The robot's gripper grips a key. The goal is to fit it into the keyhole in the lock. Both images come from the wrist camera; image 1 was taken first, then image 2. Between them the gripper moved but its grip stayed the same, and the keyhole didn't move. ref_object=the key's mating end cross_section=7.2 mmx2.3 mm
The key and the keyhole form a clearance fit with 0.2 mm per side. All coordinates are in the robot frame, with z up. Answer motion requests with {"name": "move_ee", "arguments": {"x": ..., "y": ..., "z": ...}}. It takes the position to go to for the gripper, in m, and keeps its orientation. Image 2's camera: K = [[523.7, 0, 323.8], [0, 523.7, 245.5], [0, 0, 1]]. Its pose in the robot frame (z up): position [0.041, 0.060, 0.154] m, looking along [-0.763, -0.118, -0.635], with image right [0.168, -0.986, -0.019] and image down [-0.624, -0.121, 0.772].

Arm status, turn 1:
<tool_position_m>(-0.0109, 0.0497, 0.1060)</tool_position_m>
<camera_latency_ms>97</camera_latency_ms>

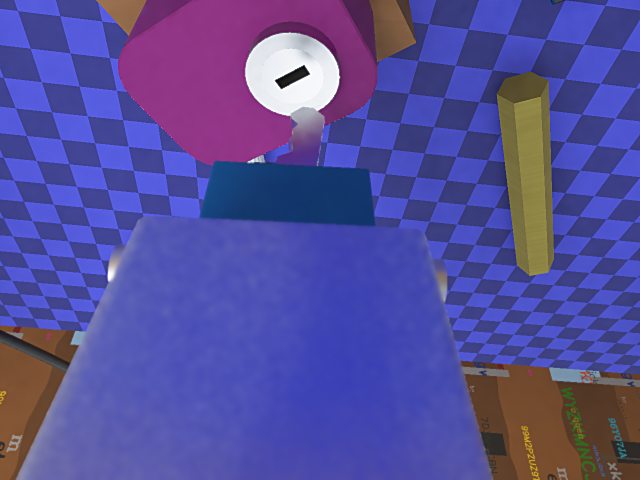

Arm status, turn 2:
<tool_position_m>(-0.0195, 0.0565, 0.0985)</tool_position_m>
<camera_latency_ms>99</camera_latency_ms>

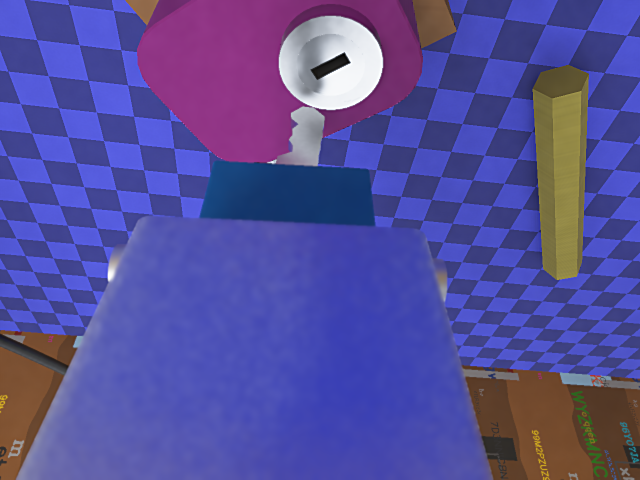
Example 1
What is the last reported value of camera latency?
99 ms
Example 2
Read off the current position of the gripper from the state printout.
(-0.0195, 0.0565, 0.0985)
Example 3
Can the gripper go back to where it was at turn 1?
{"name": "move_ee", "arguments": {"x": -0.0109, "y": 0.0497, "z": 0.1060}}
